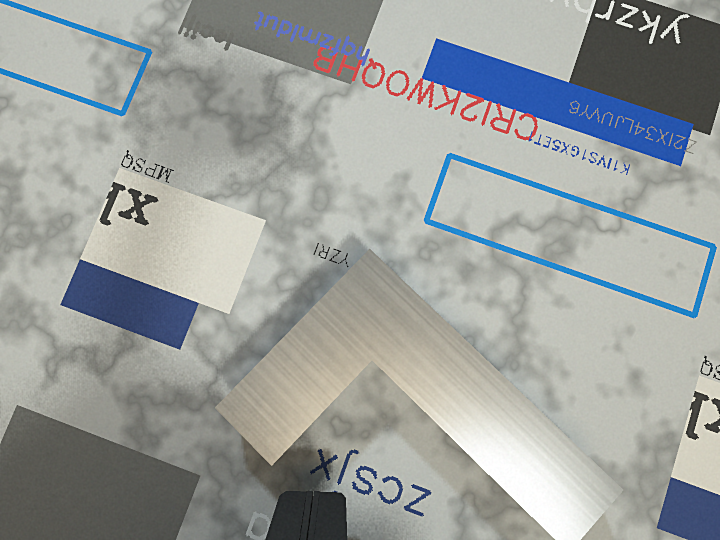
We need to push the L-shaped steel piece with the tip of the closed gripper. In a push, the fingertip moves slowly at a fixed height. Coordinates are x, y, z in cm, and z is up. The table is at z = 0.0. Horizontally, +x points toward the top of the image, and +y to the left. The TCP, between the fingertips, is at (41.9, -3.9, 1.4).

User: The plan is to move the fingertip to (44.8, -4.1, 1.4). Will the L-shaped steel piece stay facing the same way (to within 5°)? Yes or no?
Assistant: No

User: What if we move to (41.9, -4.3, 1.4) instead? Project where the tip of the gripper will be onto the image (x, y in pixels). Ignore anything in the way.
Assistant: (331, 498)

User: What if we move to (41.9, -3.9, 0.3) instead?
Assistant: (317, 483)
